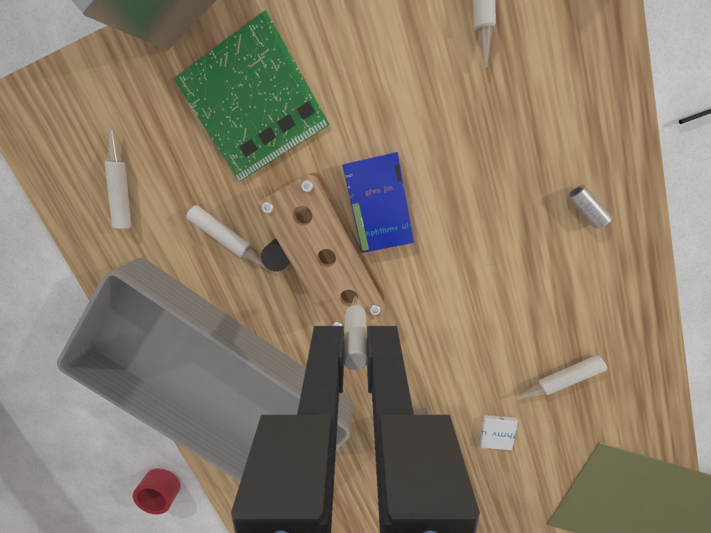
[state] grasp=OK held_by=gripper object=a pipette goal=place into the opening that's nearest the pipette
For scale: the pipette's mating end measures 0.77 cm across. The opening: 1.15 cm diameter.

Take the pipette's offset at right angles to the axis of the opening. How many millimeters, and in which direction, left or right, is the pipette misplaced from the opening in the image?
3.7 mm, right
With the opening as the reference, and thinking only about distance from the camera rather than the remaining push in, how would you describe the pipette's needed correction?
Further from the camera
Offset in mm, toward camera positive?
5.0 mm
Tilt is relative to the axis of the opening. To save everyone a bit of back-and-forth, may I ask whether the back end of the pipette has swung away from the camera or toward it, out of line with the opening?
Away
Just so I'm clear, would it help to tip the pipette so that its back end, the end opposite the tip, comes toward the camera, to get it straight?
Yes
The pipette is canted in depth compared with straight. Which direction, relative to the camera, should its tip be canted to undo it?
Away from the camera
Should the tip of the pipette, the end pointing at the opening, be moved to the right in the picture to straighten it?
Yes
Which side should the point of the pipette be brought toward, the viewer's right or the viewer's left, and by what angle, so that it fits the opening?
The viewer's right, 5°
